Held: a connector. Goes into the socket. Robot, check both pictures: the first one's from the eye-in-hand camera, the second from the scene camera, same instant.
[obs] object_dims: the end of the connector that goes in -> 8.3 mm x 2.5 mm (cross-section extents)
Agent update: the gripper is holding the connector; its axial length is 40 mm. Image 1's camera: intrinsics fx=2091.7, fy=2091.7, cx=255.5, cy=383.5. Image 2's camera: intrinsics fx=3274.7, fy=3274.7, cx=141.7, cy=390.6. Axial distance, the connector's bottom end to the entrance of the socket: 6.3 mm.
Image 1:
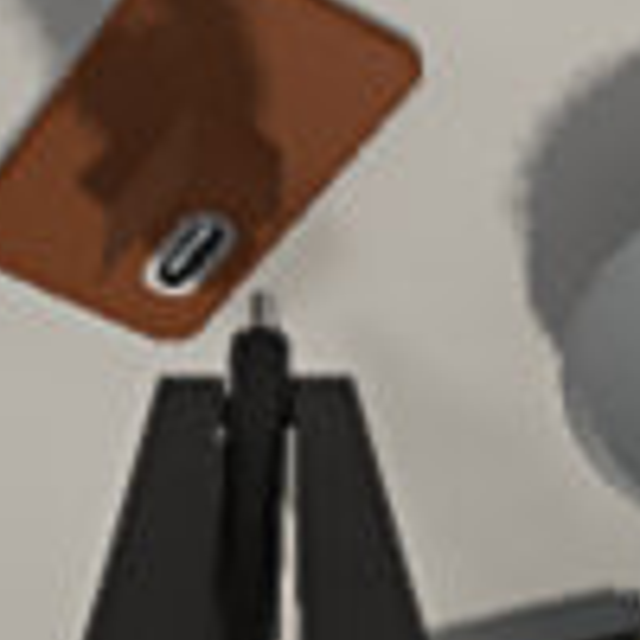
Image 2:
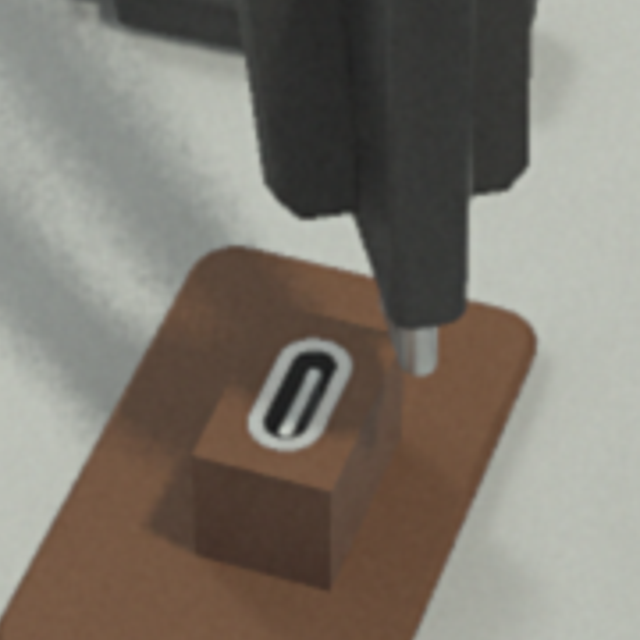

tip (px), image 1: (263, 320)
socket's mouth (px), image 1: (189, 255)
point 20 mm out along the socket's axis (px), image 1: (180, 416)
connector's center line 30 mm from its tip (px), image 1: (248, 587)
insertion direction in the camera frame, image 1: [0.02, -0.73, 0.68]
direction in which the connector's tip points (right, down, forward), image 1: [0.04, -0.74, 0.67]
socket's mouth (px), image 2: (300, 394)
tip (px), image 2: (407, 334)
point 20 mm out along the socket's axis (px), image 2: (300, 178)
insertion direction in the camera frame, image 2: [0.03, 0.70, 0.71]
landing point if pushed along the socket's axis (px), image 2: (405, 399)
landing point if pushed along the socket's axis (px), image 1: (264, 272)

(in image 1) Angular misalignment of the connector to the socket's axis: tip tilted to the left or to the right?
right

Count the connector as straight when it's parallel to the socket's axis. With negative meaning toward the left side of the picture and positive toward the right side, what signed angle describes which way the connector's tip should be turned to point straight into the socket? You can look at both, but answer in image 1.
-2°

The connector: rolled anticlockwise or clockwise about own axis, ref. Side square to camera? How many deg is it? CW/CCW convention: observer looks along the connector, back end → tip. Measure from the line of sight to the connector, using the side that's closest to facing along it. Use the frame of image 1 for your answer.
anticlockwise, 2 degrees

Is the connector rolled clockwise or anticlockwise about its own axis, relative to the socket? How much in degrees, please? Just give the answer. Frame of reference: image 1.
anticlockwise, 32 degrees

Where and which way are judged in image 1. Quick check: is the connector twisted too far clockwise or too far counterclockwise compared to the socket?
counterclockwise

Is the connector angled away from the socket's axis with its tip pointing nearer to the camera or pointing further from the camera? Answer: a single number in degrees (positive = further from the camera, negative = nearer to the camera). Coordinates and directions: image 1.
-1

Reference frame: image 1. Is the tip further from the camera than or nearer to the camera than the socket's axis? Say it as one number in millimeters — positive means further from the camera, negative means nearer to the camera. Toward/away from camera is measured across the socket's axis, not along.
1.8

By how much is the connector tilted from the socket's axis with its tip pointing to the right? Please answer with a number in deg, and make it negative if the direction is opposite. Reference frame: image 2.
1

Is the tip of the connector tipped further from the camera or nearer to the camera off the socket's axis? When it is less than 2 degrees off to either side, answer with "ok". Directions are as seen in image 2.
ok
